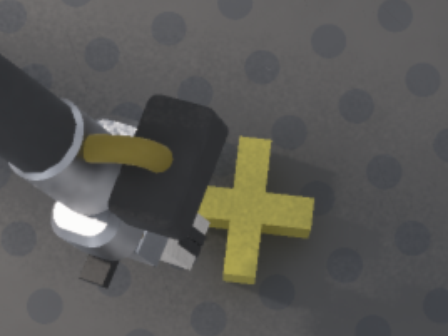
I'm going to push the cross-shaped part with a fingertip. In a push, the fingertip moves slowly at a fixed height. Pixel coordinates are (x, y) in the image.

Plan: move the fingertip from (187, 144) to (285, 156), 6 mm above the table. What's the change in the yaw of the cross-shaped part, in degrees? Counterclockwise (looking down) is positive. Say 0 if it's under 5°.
-37
